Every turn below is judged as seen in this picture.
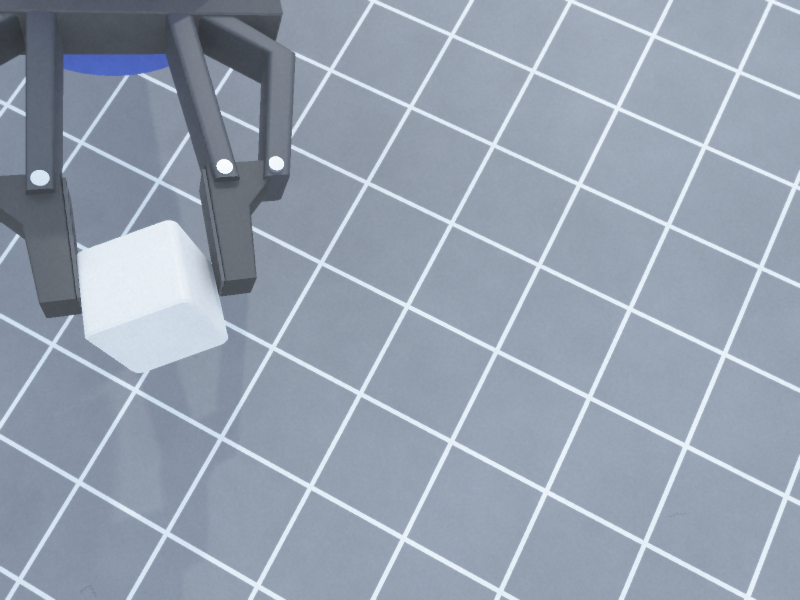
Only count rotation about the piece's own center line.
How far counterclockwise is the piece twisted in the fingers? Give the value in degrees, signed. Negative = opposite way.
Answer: 24

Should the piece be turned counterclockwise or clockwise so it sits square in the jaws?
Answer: clockwise
